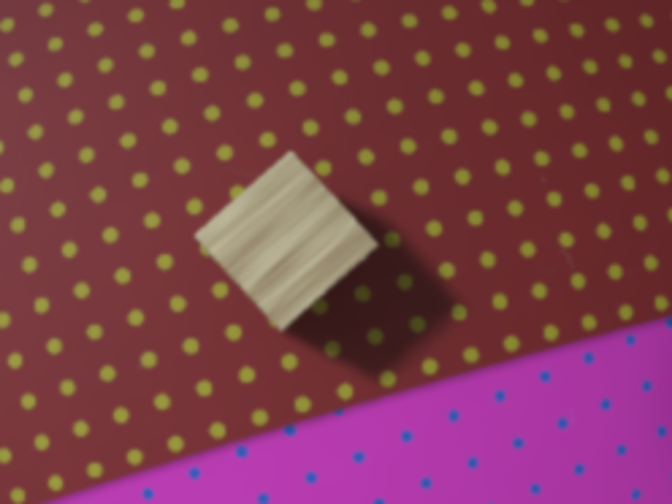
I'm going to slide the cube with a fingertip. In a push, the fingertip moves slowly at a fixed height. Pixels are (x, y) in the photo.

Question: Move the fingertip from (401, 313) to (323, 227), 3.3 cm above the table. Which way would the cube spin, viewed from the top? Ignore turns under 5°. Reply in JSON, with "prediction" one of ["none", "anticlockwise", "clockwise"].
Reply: {"prediction": "anticlockwise"}
